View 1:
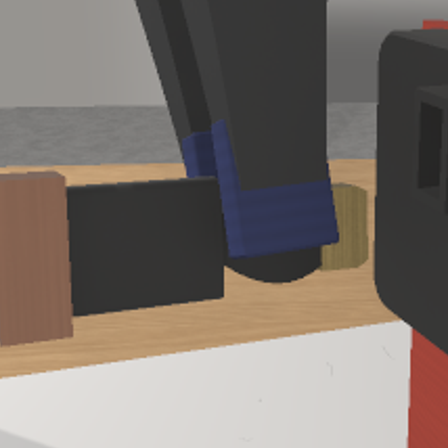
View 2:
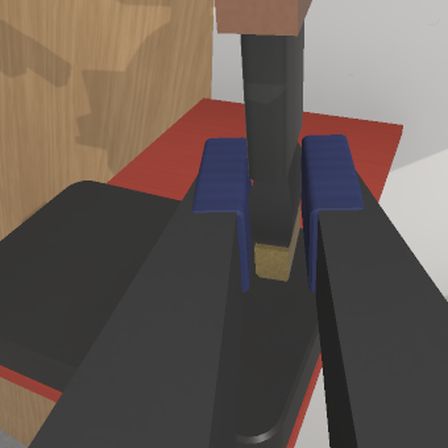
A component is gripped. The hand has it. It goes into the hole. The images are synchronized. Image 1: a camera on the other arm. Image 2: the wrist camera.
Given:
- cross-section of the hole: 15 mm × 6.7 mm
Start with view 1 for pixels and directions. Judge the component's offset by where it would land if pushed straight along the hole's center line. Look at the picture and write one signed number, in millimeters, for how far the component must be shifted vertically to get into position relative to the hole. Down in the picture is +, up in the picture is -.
-10.8 mm

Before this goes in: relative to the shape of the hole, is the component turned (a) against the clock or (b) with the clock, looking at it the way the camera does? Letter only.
a

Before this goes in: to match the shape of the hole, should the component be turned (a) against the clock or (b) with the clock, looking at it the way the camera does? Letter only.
b

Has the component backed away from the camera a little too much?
Yes

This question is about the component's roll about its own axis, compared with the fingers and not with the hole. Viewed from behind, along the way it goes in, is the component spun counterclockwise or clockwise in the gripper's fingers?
clockwise

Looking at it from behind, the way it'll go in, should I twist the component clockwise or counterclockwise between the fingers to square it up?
counterclockwise

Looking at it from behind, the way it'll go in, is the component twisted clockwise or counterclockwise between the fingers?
clockwise

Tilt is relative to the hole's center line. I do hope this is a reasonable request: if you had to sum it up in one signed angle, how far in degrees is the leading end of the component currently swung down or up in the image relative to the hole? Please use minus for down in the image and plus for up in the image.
-3°
